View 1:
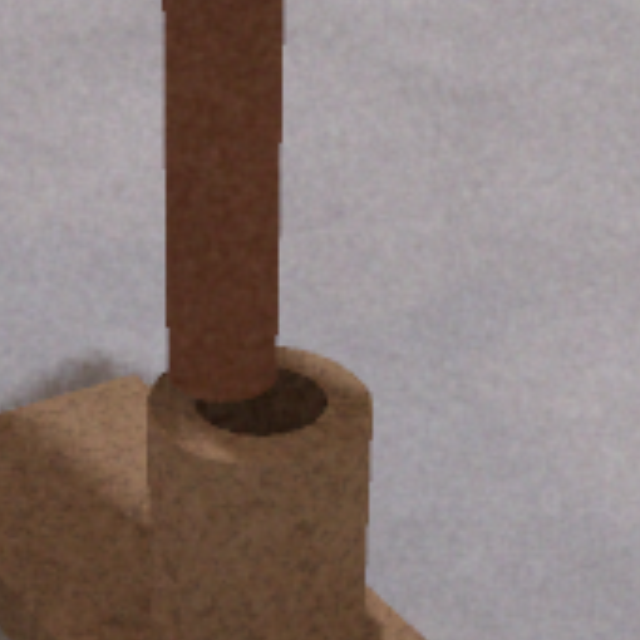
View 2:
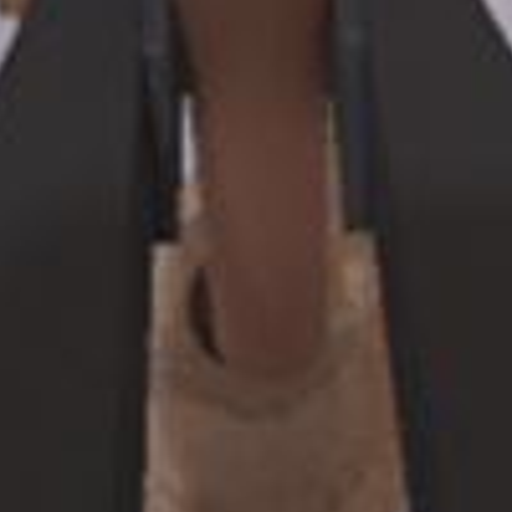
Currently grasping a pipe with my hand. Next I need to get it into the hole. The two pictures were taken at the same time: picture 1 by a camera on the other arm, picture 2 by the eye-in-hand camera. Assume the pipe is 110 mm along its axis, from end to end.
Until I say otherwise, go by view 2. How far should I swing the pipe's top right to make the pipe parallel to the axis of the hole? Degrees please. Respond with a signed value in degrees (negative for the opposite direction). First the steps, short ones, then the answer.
Tip at (271, 327)
50 mm back along its center line: (255, 74)
If it were straight, that would be at (259, 73)
The difference has a component of 3.2 px left
At about 13.46 px/mm, that's 3.2 / 13.46 = 0.2 mm
Its top leans asin(0.2 / 50) = 0° that way
Answer: 0
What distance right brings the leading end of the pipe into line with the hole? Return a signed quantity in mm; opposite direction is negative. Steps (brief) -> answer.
Tip at (271, 327), hole at (253, 302)
Gap along the axis ≈ 2.5 mm
Pushed straight in, it lands at (271, 337)
Its miss has a component of 16.5 px right
Scale that way ≈ 10.31 px/mm
Offset = 16.5 / 10.31 = 1.6 mm
Answer: -1.6
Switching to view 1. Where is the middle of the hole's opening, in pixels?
(260, 400)
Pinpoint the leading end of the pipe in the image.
(222, 373)
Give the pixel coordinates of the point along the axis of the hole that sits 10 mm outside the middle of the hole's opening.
(261, 311)
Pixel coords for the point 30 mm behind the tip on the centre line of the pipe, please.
(223, 88)
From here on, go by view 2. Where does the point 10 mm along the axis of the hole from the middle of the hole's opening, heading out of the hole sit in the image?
(250, 261)
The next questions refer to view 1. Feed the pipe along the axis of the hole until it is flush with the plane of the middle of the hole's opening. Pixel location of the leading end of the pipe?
(222, 395)
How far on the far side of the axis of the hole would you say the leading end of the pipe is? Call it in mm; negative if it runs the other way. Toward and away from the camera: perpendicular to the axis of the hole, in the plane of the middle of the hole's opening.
0.8
